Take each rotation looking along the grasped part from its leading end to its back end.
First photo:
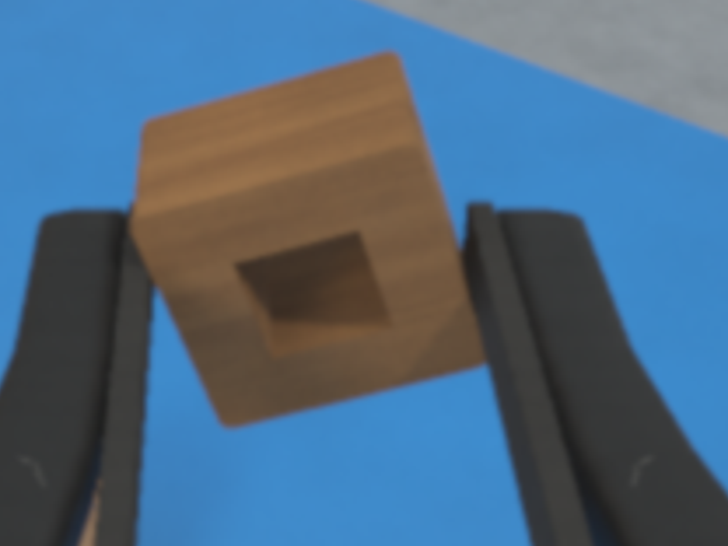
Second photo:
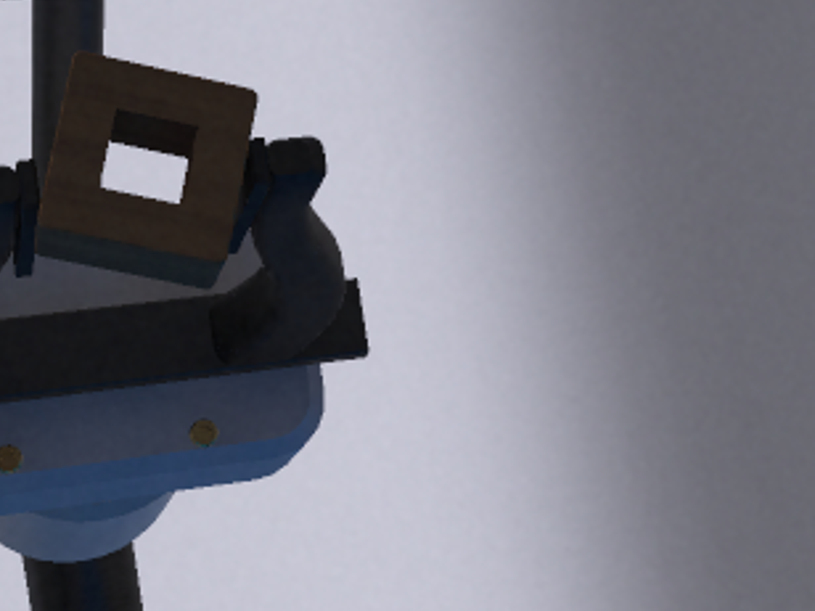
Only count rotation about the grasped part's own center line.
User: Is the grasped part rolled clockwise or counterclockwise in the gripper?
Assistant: Clockwise
